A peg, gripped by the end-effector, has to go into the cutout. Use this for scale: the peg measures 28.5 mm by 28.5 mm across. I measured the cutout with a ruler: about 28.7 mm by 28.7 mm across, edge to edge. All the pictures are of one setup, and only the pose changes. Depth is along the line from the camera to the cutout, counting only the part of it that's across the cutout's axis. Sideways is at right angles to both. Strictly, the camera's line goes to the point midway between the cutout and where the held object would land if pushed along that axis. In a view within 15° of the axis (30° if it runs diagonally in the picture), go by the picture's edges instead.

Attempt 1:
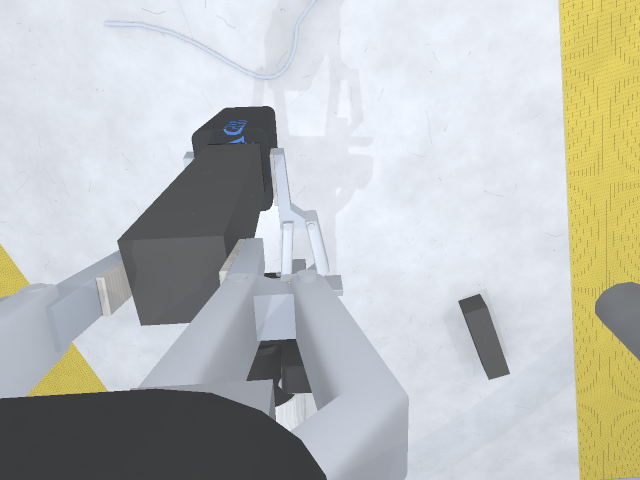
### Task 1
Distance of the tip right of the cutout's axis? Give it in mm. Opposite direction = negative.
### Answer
0.0
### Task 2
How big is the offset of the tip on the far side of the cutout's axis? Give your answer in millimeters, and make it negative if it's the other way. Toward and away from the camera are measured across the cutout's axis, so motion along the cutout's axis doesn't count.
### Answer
0.0
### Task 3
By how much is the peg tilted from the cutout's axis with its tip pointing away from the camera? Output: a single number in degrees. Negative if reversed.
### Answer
0
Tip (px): (236, 169)
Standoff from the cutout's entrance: 2.5 mm

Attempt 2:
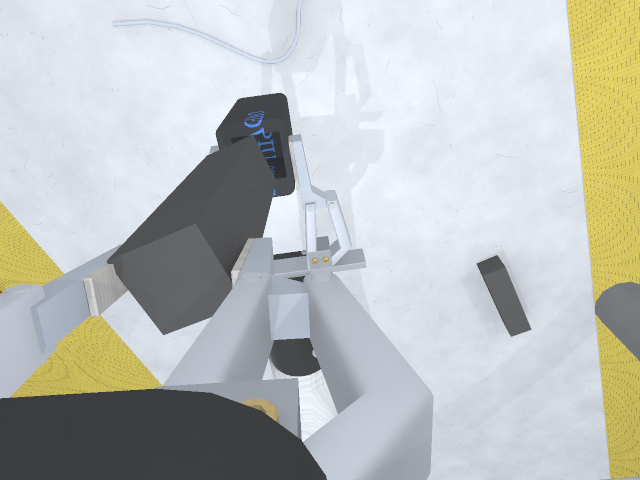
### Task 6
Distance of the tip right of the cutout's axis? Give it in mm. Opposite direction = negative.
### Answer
-7.8
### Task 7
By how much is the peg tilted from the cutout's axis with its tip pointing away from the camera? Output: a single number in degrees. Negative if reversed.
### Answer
2
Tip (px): (242, 168)
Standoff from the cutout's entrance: 20.4 mm

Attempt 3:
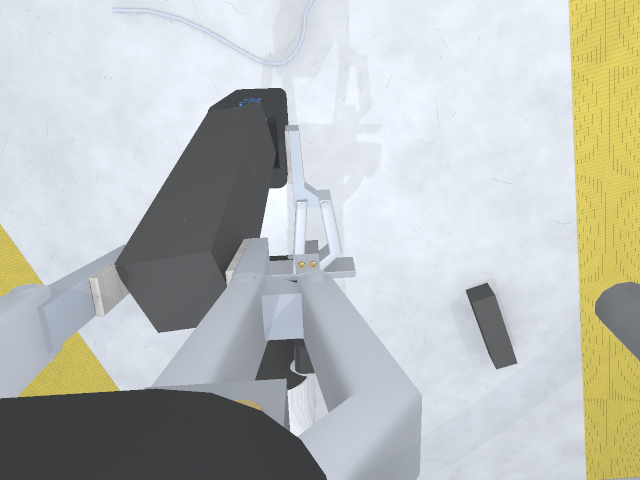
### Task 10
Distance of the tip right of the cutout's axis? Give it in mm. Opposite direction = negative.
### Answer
-3.4
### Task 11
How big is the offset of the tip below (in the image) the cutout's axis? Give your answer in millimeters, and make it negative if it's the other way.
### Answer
-8.1
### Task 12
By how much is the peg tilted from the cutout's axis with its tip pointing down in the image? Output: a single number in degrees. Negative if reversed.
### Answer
-12
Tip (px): (242, 133)
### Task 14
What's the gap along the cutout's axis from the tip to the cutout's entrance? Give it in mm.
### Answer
Unclear when looking along the axis: about 0 to 24 mm. A look from the side would help.

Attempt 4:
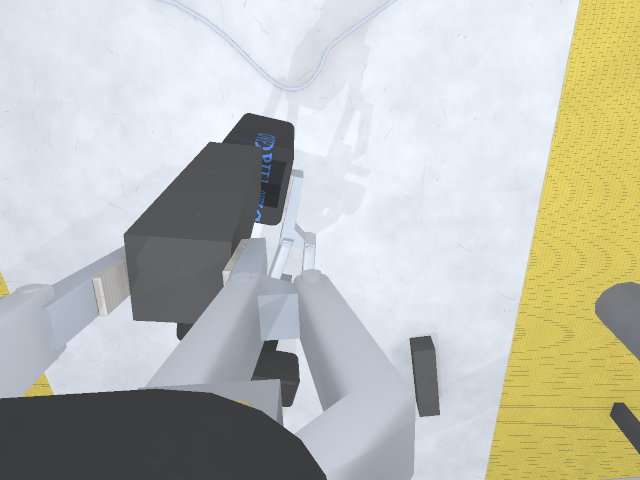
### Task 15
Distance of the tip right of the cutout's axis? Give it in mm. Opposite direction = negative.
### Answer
-13.2
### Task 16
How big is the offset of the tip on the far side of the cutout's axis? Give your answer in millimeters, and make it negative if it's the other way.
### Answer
-3.2
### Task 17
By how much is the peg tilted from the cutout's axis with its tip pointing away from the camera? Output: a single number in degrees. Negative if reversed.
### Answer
0
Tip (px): (235, 169)
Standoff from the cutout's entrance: 5.9 mm

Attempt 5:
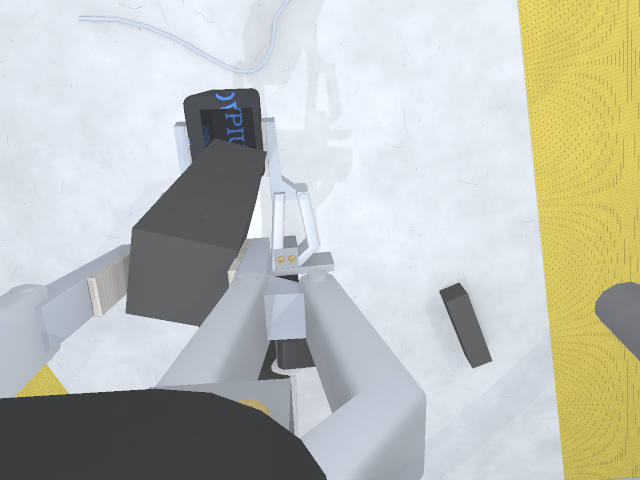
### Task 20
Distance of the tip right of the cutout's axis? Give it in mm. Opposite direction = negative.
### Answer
3.3
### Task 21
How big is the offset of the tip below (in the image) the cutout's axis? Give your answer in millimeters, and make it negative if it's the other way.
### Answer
17.4
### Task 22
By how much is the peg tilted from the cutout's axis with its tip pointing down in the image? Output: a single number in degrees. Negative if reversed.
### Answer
-3
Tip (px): (236, 169)
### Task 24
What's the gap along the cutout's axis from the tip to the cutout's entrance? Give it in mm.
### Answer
Unclear when looking along the axis: about 1 to 25 mm. A look from the side would help.

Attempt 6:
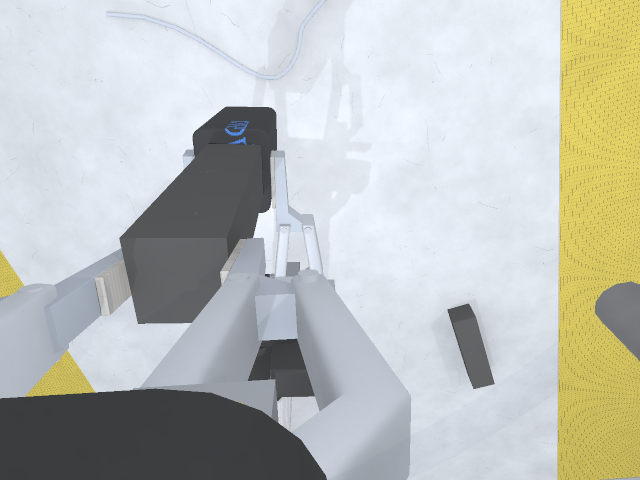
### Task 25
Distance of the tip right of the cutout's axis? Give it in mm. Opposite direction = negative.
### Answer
0.0
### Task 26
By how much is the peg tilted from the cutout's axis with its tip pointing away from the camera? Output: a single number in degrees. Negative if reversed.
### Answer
0
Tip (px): (236, 169)
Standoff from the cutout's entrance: 1.3 mm

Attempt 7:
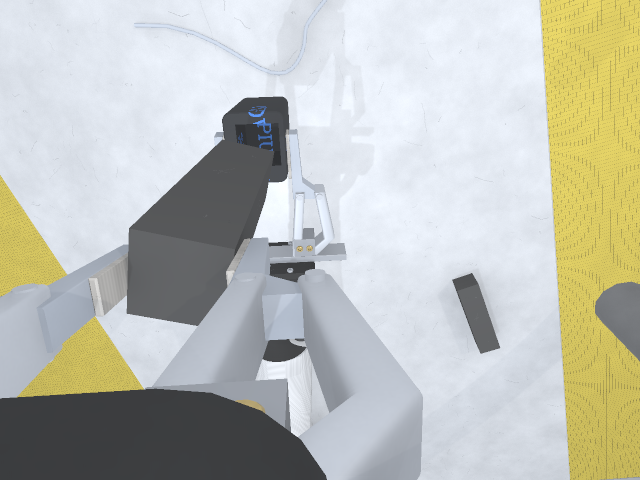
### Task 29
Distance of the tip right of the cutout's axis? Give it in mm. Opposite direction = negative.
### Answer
-2.9
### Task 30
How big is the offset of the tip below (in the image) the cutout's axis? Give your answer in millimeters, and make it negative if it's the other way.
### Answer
2.1
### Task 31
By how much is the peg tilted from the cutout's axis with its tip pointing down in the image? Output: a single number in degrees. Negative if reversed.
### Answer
0
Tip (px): (244, 170)
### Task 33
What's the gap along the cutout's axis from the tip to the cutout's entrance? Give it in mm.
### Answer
Unclear when looking along the axis: about 41 to 70 mm. A look from the side would help.
